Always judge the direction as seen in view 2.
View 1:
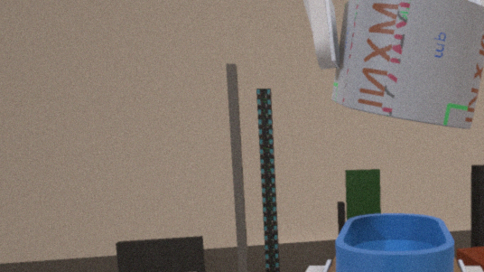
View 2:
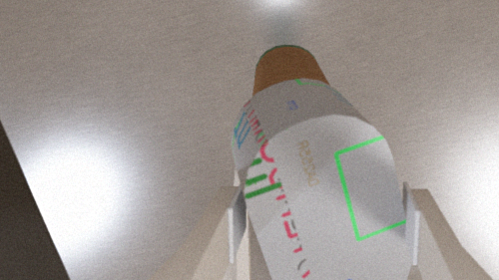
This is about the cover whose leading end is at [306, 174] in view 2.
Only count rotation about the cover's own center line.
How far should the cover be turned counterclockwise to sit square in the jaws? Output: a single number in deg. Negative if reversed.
-15
